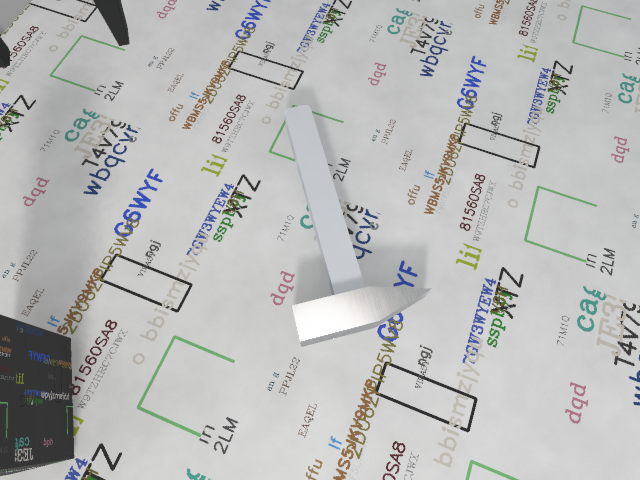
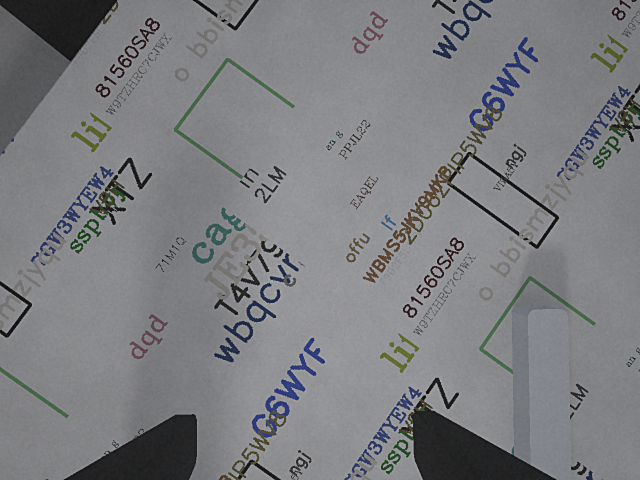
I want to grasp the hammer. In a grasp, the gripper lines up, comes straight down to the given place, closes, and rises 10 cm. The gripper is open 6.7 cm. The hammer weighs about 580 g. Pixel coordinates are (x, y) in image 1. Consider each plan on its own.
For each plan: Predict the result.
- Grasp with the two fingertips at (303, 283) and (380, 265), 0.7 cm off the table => It's held firmly, and lifts cleanly.
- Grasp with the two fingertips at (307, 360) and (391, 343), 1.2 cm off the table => The fingers miss it, and close on air.
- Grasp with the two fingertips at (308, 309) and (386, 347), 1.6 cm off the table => A finger hits the hammer on the way in.
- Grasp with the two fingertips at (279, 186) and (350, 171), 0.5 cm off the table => It swings in the fingers, since they grip too far from its center of mass.
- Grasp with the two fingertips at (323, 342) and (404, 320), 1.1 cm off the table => A finger hits the hammer on the way in.
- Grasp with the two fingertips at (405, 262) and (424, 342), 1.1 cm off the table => It swings in the fingers, since they grip too far from its center of mass.
